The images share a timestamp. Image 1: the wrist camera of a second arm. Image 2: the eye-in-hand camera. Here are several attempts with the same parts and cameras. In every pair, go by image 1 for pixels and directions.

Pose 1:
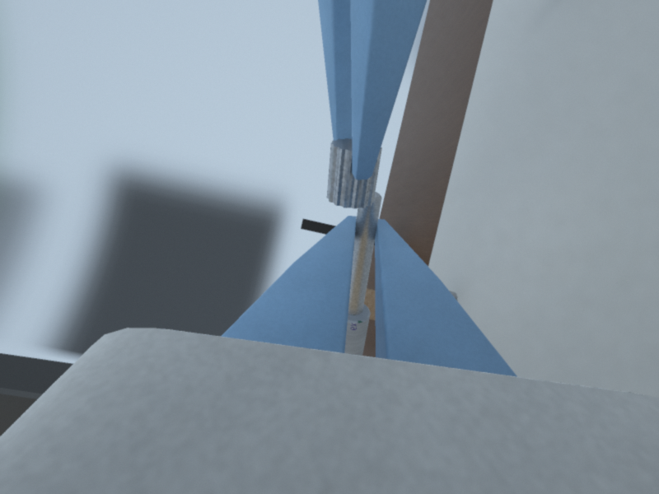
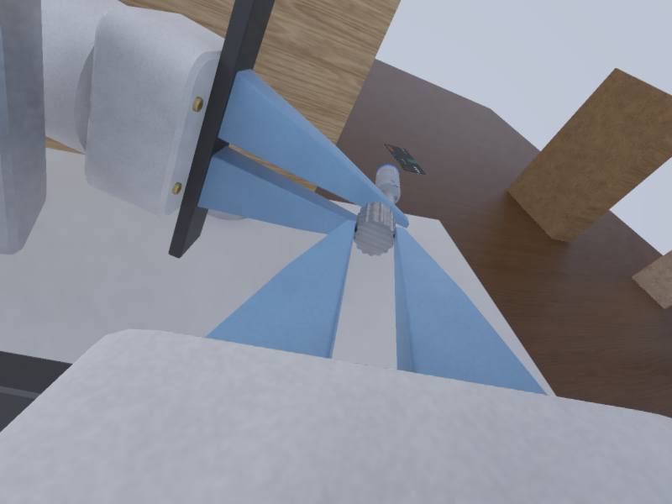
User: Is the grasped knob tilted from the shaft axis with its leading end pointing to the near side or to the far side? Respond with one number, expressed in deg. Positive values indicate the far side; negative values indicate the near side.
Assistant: 0
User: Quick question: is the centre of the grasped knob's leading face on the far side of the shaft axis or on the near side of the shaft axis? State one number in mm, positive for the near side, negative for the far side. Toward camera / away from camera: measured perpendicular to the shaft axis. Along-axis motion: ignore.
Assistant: +10
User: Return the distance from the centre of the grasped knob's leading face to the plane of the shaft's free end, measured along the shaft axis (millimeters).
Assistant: 1 mm

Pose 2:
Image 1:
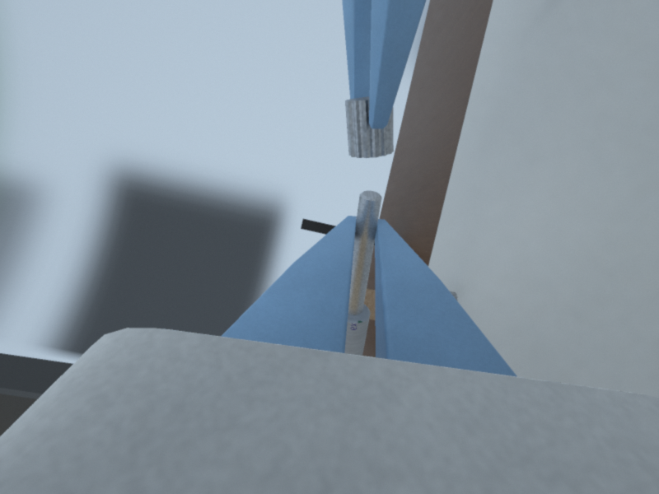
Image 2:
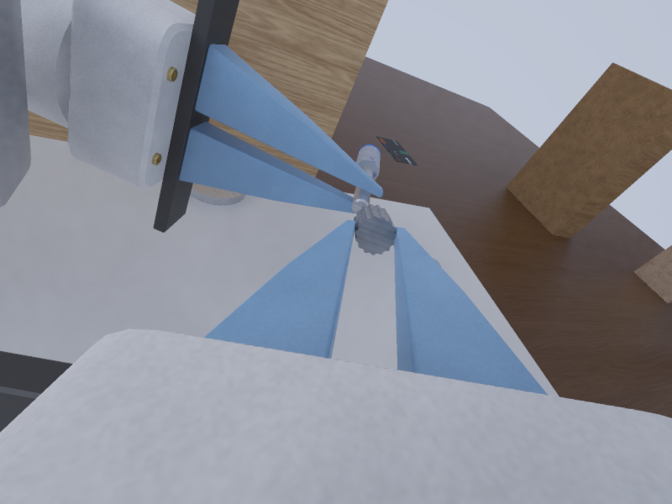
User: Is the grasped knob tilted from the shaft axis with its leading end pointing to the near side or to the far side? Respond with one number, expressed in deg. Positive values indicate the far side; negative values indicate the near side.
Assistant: -3
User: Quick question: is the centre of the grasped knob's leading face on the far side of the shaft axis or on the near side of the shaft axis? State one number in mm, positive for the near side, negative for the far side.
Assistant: -5
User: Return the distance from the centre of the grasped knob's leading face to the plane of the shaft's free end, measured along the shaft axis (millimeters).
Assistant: 13 mm

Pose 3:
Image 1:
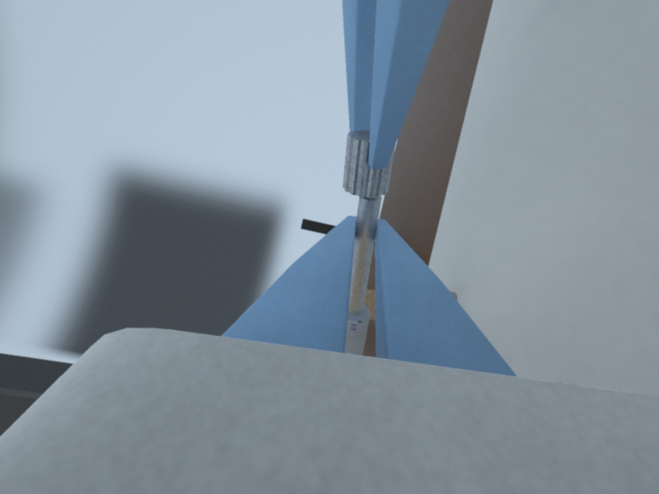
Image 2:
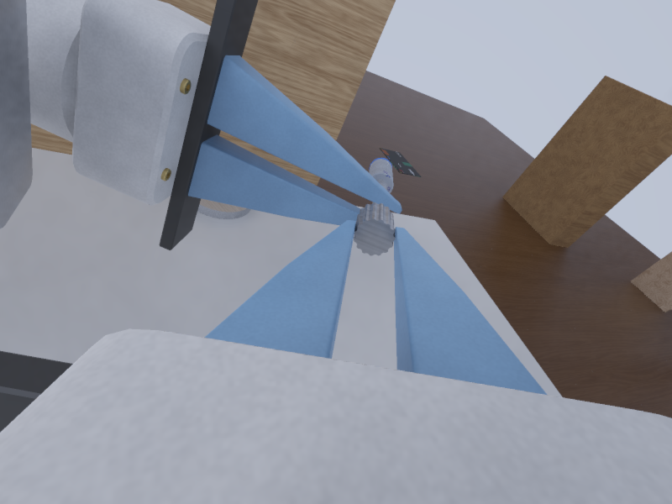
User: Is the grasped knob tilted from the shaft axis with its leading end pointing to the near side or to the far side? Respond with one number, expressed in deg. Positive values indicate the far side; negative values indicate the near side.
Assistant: +1
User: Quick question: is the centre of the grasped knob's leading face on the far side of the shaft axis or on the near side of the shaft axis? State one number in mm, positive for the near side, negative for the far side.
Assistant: +3
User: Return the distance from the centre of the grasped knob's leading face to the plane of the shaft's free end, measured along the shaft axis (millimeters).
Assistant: 3 mm

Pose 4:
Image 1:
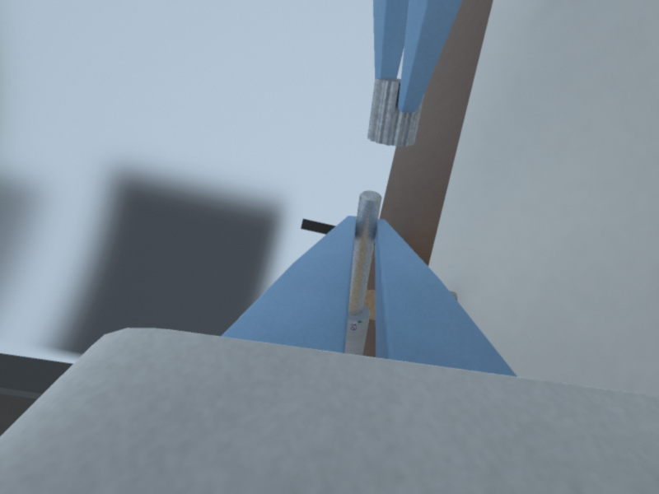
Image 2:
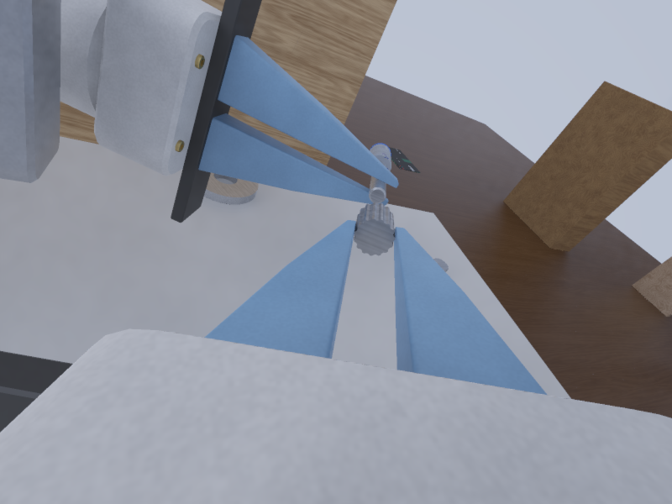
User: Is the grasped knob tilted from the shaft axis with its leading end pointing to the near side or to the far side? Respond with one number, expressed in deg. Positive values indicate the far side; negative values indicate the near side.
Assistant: 0
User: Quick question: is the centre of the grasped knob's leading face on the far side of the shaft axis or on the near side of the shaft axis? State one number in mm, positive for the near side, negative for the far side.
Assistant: -2
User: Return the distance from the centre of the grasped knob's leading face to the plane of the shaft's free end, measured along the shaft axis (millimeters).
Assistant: 18 mm
